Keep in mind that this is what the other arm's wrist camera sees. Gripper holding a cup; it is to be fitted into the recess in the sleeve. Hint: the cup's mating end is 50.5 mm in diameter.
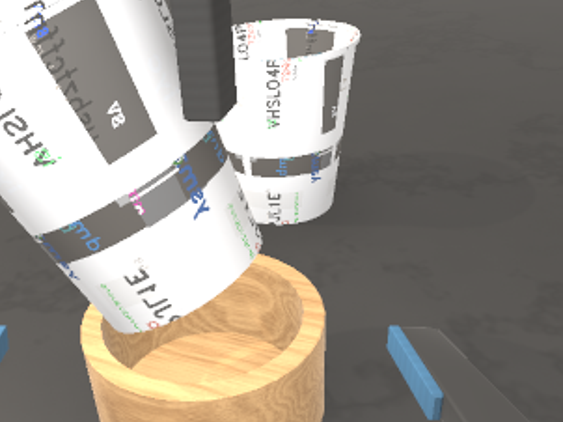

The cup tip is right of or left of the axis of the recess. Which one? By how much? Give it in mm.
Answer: left, 3.5 mm
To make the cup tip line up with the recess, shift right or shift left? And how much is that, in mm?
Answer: right, 3.5 mm
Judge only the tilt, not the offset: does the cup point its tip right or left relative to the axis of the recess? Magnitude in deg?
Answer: right, 23.4 degrees
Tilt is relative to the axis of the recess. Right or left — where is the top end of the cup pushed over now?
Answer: It is pushed over to the left.
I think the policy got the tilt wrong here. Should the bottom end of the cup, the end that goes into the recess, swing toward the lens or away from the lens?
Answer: away
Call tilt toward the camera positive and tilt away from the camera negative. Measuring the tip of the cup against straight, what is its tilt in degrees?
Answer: +12.1°
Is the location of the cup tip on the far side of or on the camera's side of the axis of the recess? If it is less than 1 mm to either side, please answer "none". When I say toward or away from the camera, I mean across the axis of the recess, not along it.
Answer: far side
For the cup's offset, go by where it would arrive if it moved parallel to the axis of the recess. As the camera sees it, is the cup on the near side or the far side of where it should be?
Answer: the far side
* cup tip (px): (185, 277)
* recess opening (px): (201, 312)
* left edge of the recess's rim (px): (101, 324)
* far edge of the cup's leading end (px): (188, 246)
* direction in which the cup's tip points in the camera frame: [0.50, 0.82, 0.29]
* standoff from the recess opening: 11.2 mm
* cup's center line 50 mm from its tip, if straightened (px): (164, 113)
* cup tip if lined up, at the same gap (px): (197, 280)
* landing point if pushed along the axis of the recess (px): (189, 308)
